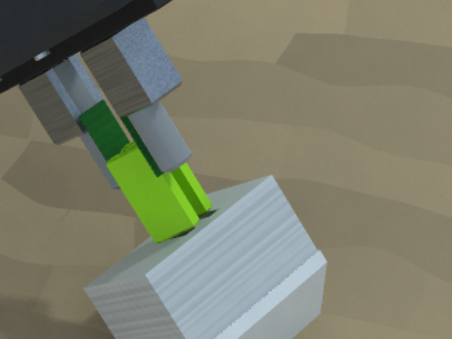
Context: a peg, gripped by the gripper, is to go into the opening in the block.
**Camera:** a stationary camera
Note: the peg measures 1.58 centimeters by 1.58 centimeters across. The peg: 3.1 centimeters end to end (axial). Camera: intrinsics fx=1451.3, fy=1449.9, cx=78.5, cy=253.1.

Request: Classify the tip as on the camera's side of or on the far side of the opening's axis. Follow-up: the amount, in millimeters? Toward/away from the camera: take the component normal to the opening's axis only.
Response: Hard to tell from this view: probably between 5 mm to the camera's side and 5 mm to the far side. I'd look again from closer, or from another side.
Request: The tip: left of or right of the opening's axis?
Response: left
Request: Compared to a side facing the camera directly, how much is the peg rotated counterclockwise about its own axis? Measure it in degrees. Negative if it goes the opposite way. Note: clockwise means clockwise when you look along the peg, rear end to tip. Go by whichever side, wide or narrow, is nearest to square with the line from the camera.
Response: -33
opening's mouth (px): (189, 225)
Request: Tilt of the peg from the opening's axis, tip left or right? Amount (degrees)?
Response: 0°
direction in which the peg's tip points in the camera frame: [0.53, 0.83, 0.16]
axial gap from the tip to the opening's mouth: 1 mm
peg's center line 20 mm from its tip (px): (152, 173)
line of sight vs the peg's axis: 79°
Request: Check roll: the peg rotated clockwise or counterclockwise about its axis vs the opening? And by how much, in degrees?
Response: 26° counterclockwise
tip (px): (185, 226)
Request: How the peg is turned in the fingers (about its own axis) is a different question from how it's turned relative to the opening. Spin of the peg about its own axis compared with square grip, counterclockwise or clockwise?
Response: counterclockwise
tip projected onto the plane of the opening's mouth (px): (186, 227)
